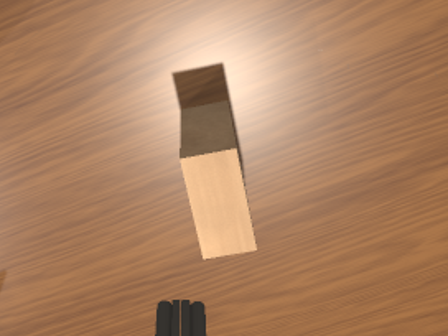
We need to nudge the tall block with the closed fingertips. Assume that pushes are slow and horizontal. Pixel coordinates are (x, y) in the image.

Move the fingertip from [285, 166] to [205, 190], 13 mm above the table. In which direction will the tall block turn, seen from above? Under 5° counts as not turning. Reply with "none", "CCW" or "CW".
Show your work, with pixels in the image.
In the image, it goes mostly left.
The center of mass is at [216, 175]. Projected to the push's height, it's at [214, 159].
The push's line passes below the center of mass.
Pushing left, below the center of mass, turns it clockwise.
Answer: CW
